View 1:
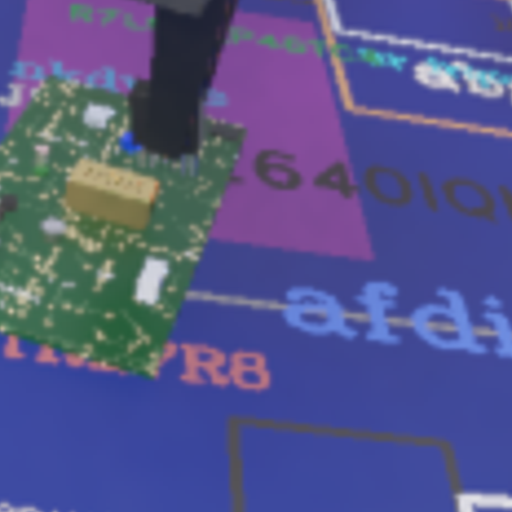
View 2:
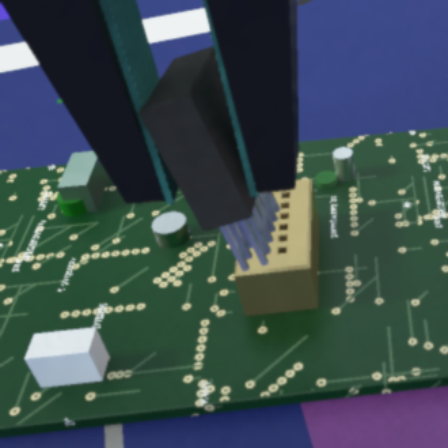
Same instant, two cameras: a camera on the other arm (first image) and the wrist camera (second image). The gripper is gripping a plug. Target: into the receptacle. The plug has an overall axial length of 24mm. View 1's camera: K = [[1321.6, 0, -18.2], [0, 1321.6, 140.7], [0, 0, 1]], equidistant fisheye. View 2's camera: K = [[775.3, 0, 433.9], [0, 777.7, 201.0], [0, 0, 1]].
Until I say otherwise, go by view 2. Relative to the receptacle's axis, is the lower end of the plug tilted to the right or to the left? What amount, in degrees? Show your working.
Lower end at (262, 238)
20 mm back along its center line: (194, 103)
If it were straight, that would be at (231, 107)
The difference has a component of 35.8 px to the left
At about 8.85 px/mm, that's 35.8 / 8.85 = 4.0 mm
Its top leans asin(4.0 / 20) = 12° that way, so its lower end points to the right
So: Right, 12 degrees

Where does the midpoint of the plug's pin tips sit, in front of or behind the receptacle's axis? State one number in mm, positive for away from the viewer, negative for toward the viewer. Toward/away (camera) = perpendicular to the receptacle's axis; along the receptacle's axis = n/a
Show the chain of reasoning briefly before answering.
View 2: lower end at (262, 238), receptacle at (275, 222)
View 1: lower end at (169, 166), receptacle at (114, 179)
Let g be the gap along the axis, d the offset away from view 2's camera, and s the offset to the right in view 2
s ≈ -2.2 mm
In view 2 it looks -1.7 mm out along the axis: 0.78 g + 0.63 d + 0.01 s = -1.7
In view 1 it looks 12.3 mm across the axis (right is positive): -1.0 d - 0.04 s = 12.3
Solving: g = 7.7 mm, d = -12.2 mm
So: -12.2

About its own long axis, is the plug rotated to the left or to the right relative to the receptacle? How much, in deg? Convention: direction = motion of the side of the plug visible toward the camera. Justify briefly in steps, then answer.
Across its lower end, its midline runs from (251, 241) to (274, 234)
Matched to the receptacle, that would run from (250, 242) to (274, 234)
So it's rolled about 1° to the left
So: Left, 1 degree

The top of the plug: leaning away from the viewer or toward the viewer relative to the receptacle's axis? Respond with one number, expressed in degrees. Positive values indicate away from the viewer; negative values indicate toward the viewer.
12

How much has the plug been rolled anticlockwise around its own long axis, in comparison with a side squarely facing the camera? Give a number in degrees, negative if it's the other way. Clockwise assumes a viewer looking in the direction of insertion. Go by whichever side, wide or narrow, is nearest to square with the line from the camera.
-21
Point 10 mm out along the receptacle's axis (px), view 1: (120, 144)
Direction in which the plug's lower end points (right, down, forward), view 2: [0.29, 0.82, 0.50]
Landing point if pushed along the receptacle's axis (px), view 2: (272, 280)
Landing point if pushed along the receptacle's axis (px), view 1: (163, 192)

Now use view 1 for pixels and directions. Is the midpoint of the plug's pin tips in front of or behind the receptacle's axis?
In front

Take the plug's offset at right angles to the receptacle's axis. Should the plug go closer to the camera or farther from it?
Farther
